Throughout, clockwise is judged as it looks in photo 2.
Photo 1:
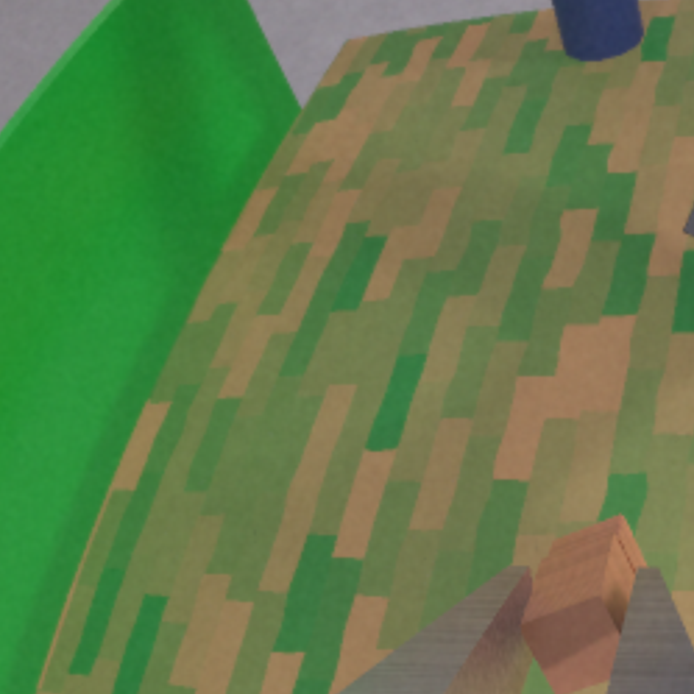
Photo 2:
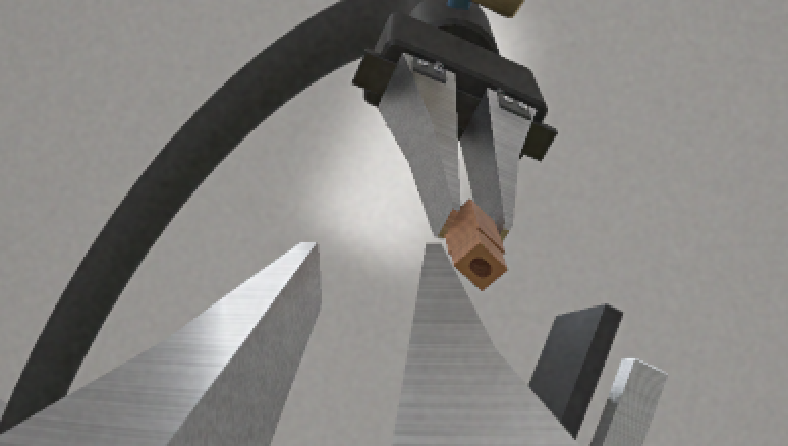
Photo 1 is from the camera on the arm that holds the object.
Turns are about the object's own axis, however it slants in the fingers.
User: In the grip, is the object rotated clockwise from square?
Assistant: yes
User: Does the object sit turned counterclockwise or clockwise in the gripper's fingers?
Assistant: clockwise
